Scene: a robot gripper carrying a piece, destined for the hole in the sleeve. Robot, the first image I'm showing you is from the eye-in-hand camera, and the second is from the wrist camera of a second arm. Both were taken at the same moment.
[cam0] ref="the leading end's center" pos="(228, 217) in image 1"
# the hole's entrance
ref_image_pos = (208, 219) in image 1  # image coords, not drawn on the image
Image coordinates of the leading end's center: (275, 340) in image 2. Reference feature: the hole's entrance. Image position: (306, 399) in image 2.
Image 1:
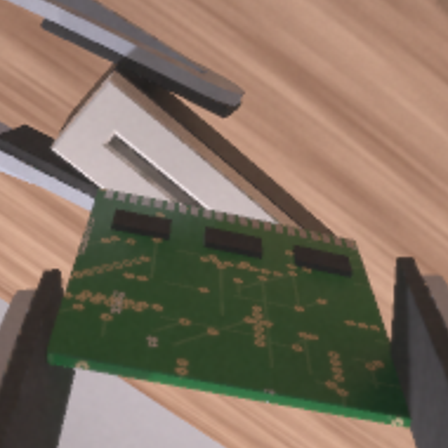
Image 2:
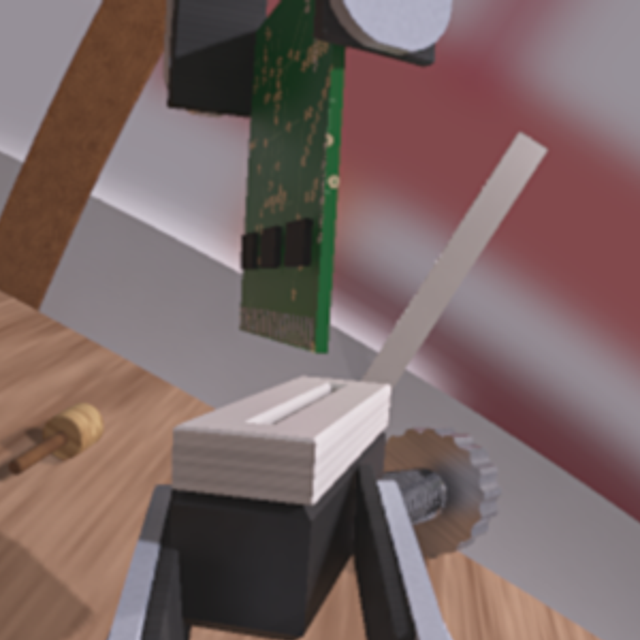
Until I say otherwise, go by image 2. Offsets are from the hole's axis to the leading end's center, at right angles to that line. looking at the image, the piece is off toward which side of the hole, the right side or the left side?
the left side

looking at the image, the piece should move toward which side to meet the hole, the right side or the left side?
the right side

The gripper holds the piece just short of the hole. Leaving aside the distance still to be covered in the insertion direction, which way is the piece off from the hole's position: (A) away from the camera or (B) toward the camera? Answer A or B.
A

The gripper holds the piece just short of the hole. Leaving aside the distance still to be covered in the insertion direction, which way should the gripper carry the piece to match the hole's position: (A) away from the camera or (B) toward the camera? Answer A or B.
B

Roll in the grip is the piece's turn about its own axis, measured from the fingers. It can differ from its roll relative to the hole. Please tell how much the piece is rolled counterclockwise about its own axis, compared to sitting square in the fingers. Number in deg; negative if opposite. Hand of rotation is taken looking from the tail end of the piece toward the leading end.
-15

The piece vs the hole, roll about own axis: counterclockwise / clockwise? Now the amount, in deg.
29° counterclockwise
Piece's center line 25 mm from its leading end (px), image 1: (230, 286)
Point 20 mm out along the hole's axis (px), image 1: (207, 268)
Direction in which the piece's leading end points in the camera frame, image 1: [-0.03, -0.54, 0.84]
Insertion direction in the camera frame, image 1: [-0.03, -0.54, 0.84]
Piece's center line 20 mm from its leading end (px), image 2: (283, 197)
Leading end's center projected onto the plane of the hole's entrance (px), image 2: (272, 396)
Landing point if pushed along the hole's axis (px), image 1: (227, 199)

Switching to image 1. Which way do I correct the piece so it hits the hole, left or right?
left

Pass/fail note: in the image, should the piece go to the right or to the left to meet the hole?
To the left
